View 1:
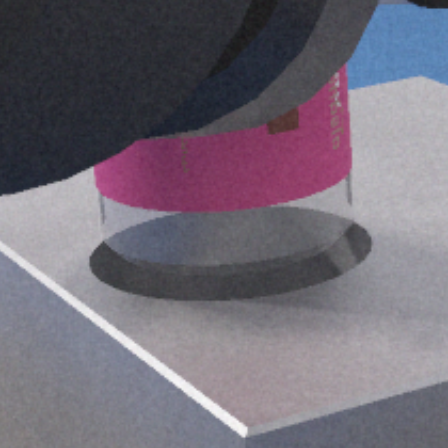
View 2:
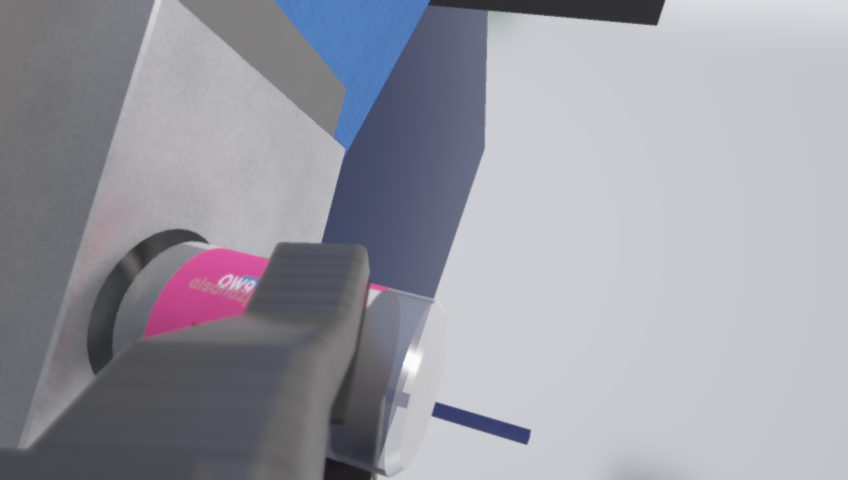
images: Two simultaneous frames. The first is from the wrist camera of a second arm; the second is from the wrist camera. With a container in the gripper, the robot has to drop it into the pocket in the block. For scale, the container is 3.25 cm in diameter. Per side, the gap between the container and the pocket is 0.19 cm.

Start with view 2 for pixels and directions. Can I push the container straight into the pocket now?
Yes. It's lined up and straight, so slide it straight in.
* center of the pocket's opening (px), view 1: (230, 249)
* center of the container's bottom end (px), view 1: (228, 236)
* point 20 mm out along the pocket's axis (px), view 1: (219, 98)
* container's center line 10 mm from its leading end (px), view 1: (223, 161)
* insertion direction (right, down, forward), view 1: [0.07, 0.97, 0.22]
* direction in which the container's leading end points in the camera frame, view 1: [0.07, 0.97, 0.22]
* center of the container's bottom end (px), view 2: (171, 313)
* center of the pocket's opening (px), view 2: (165, 311)
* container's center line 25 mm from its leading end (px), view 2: (273, 343)
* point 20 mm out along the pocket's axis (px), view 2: (245, 334)
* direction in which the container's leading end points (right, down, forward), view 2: [-0.95, -0.20, 0.24]
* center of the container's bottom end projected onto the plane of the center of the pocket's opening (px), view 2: (164, 311)
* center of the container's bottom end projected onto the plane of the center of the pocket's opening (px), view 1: (229, 250)
